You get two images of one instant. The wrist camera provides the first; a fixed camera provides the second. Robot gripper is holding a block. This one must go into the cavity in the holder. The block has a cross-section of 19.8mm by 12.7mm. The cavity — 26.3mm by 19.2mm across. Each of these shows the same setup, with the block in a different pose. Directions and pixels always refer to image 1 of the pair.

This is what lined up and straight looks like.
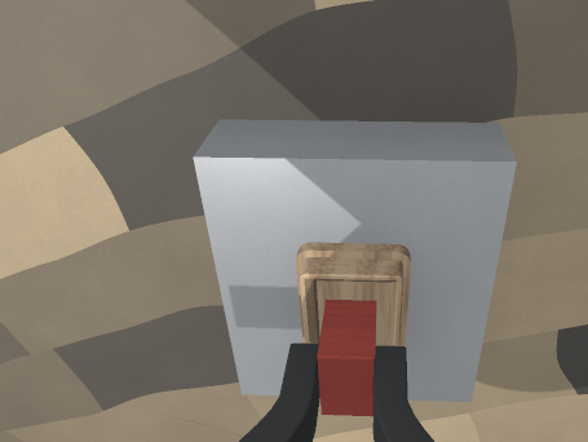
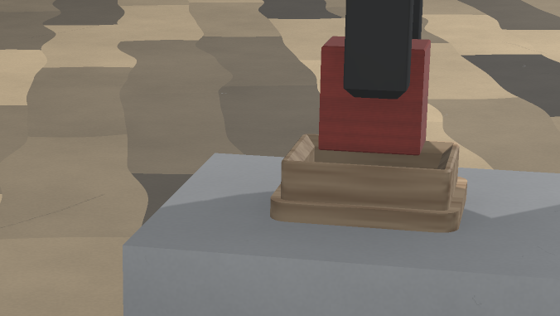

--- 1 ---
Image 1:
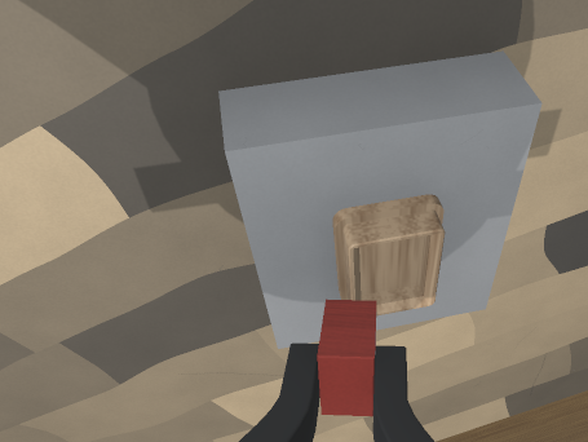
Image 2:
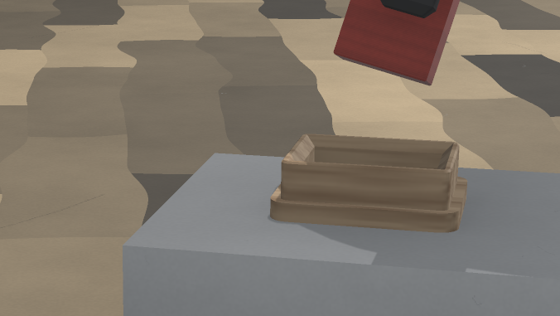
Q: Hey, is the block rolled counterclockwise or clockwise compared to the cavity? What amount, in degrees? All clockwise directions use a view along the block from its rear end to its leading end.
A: Clockwise, 2°
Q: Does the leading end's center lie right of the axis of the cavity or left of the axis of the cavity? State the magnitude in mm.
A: Left, 15.2 mm
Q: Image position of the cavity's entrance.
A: (395, 278)
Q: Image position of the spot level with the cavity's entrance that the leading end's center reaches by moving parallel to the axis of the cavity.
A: (341, 289)

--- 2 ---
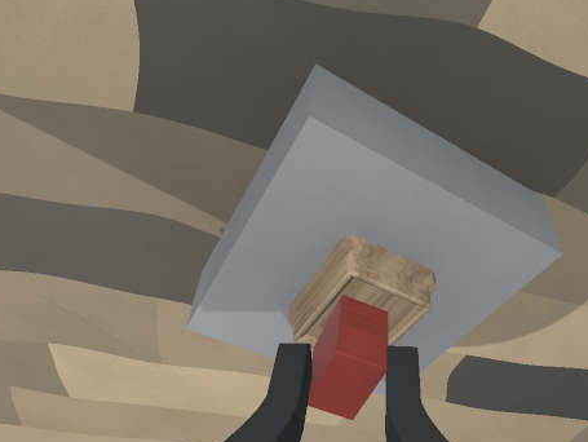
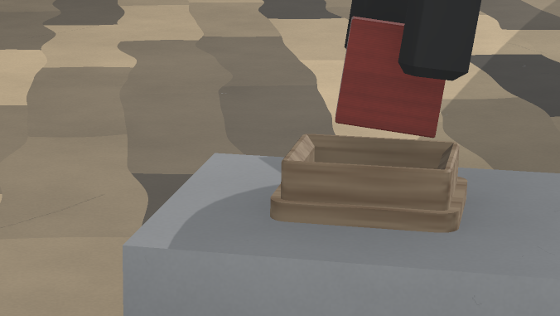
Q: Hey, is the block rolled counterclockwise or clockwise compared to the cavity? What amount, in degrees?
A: Counterclockwise, 8°
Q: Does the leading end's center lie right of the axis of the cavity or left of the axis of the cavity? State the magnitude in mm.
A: Left, 2.6 mm
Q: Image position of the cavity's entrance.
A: (359, 325)
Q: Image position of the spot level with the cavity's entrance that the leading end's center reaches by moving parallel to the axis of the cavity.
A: (350, 317)

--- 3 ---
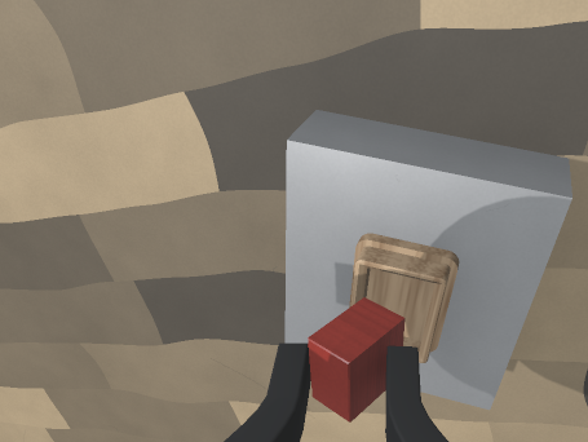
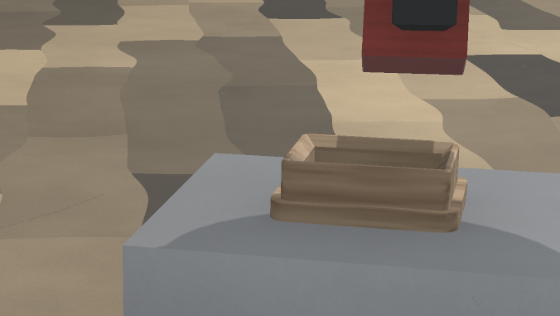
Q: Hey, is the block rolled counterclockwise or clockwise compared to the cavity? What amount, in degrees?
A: Counterclockwise, 6°
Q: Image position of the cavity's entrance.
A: (393, 315)
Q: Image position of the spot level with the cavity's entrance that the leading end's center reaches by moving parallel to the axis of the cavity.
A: (397, 296)

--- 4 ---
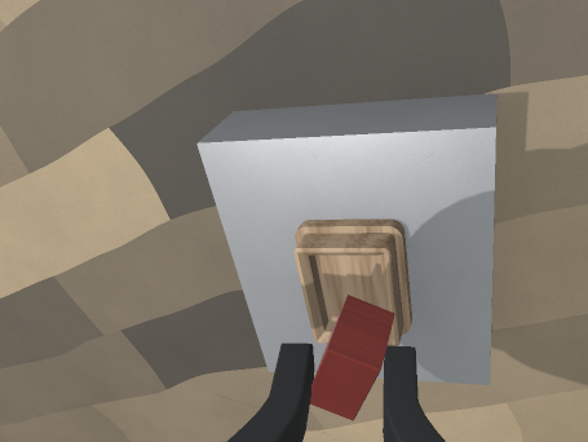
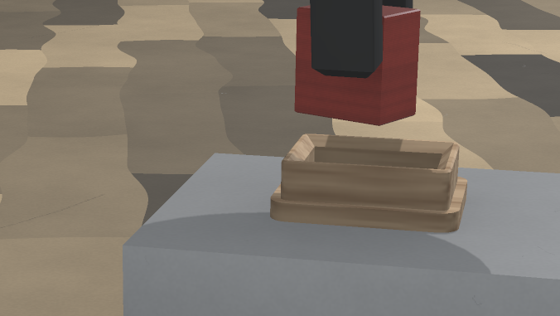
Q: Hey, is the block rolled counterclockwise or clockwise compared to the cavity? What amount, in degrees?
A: Clockwise, 26°
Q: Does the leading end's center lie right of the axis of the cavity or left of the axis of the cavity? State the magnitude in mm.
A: Right, 5.3 mm
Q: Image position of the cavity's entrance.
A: (348, 300)
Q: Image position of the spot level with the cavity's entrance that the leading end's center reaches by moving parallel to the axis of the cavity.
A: (365, 310)

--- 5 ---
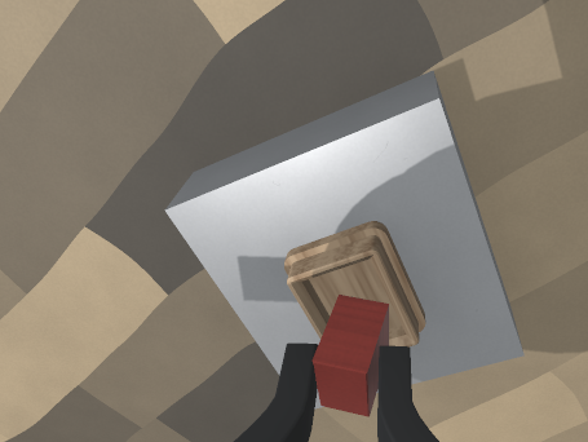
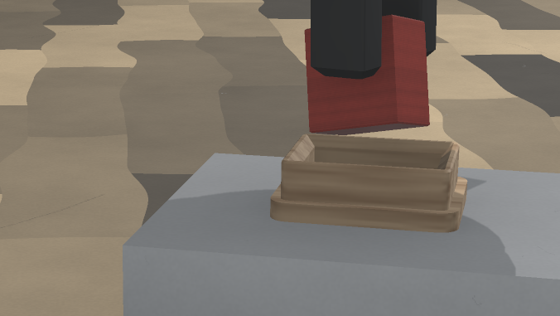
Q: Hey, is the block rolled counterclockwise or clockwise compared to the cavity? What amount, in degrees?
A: Clockwise, 23°
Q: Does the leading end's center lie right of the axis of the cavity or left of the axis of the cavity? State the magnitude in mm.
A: Right, 2.9 mm
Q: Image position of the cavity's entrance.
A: (355, 313)
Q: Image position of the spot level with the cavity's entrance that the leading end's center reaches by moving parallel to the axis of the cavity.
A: (366, 311)
